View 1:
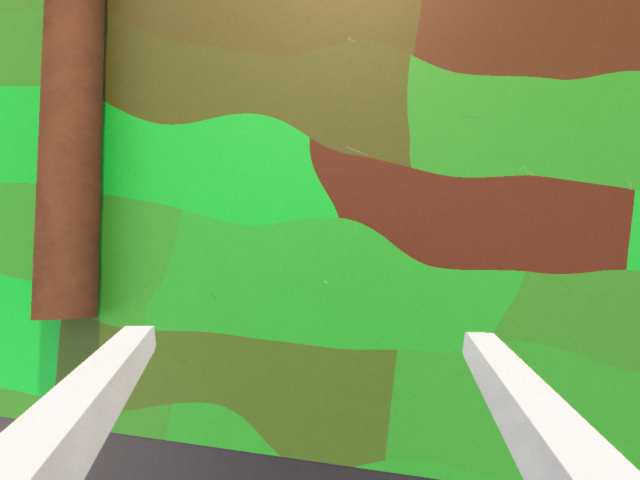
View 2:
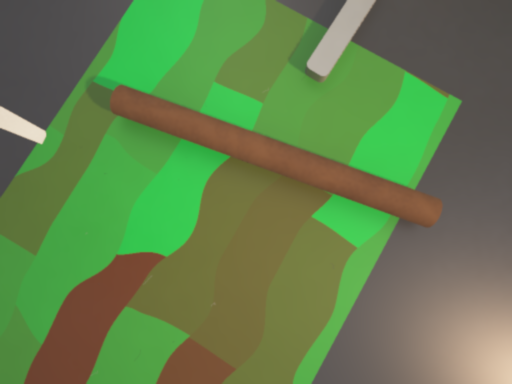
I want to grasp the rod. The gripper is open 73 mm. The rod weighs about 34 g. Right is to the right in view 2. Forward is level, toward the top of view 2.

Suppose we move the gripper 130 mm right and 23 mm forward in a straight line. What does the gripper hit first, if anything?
Nothing
